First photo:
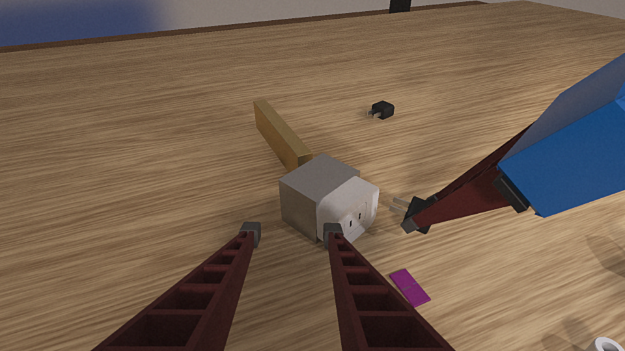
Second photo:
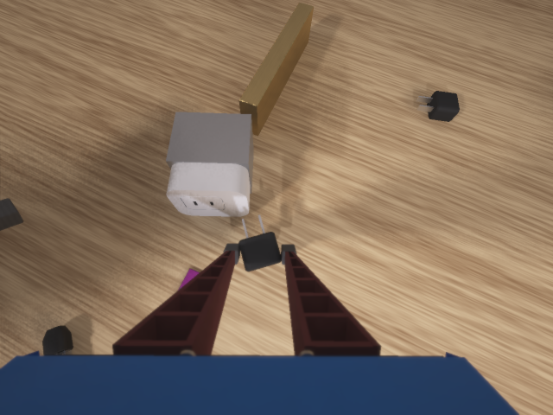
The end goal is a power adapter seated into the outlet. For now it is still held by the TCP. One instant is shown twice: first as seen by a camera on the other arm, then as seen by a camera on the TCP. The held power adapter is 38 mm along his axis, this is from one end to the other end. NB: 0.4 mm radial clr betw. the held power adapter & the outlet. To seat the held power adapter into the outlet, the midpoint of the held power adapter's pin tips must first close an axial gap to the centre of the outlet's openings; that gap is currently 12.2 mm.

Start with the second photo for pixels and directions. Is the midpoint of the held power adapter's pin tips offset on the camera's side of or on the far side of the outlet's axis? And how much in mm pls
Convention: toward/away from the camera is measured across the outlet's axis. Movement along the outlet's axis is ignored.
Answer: camera's side, 8.6 mm
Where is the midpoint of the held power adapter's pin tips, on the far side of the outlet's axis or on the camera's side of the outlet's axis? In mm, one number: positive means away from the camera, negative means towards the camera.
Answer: -8.6
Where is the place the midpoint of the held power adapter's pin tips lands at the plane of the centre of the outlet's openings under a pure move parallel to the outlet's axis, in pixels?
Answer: [251, 203]
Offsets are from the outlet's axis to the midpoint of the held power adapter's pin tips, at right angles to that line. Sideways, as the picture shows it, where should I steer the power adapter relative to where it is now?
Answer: Further left
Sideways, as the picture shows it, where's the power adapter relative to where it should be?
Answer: Too far right
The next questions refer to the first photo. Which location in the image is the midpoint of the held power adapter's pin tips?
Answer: [391, 203]
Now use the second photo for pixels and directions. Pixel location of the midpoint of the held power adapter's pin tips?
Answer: [251, 217]
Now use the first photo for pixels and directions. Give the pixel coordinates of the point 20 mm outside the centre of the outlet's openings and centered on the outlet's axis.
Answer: [374, 231]
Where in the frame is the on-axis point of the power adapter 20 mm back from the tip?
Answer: [412, 211]
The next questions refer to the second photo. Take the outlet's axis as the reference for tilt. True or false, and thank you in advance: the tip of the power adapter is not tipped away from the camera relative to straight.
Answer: True
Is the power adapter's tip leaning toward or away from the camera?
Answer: It's leaning toward the camera.
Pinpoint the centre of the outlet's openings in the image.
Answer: [203, 203]
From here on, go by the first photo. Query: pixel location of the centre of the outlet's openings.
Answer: [355, 219]
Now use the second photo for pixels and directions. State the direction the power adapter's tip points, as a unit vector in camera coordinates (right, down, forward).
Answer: [-0.28, -0.93, 0.23]
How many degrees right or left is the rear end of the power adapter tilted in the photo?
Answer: 18° right.
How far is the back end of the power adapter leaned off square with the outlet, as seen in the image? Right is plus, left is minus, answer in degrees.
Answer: 18°
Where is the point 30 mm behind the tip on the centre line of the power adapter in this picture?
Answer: [261, 256]
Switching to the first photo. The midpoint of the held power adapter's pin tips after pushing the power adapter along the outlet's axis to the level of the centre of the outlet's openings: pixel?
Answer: [380, 197]
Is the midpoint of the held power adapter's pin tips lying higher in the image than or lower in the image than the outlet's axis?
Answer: higher
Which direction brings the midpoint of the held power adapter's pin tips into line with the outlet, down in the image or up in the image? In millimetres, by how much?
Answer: down, 28.7 mm
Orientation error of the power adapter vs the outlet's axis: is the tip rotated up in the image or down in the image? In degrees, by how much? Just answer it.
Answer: down, 6°
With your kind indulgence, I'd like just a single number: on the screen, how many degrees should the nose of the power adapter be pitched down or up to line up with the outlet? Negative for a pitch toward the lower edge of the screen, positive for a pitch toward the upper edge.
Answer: +6°
